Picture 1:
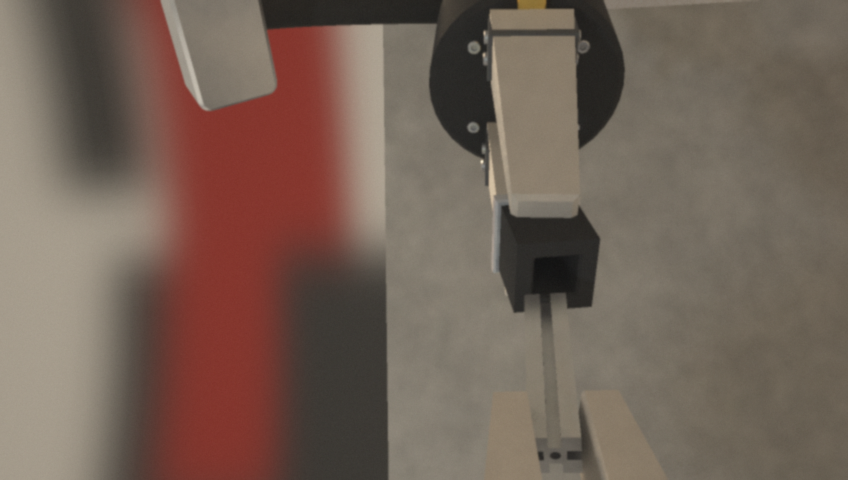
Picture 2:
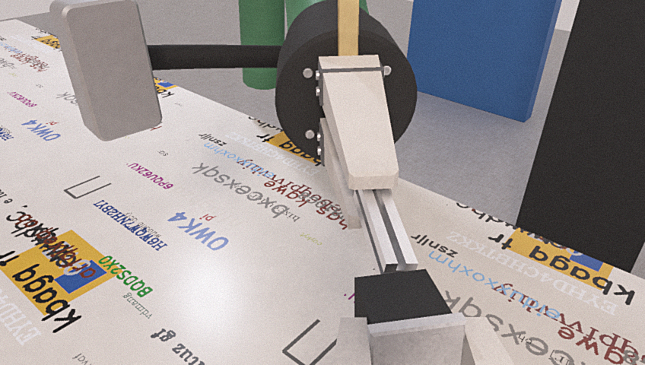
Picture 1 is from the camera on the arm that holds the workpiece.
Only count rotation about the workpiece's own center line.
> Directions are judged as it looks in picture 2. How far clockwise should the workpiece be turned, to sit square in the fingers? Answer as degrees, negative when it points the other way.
-7
